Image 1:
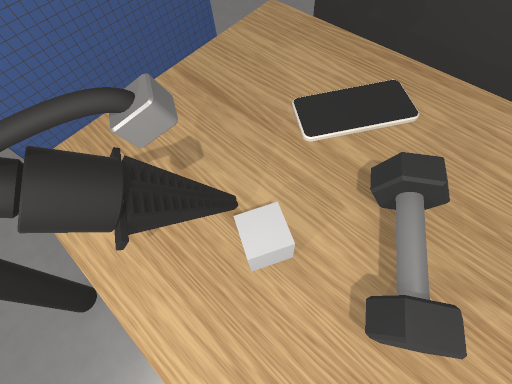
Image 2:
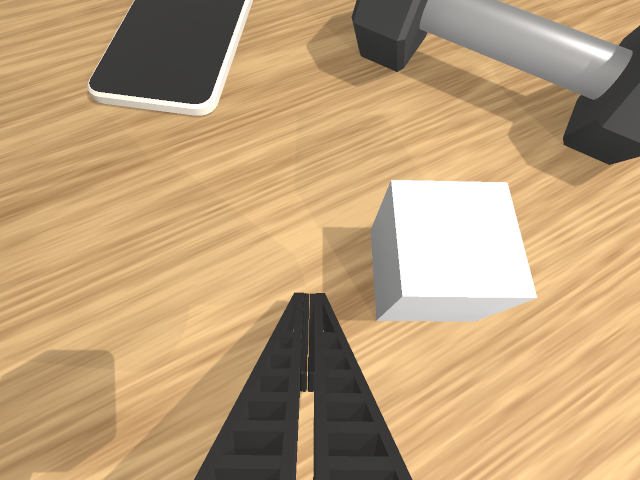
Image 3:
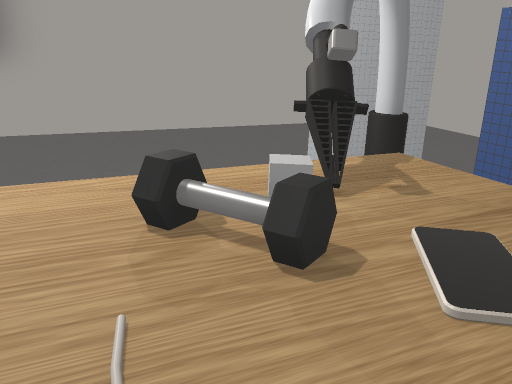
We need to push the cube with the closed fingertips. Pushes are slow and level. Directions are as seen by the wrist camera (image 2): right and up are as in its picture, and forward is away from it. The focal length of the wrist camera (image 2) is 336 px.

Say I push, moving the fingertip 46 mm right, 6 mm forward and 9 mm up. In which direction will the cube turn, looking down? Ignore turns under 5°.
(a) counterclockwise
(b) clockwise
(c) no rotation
a
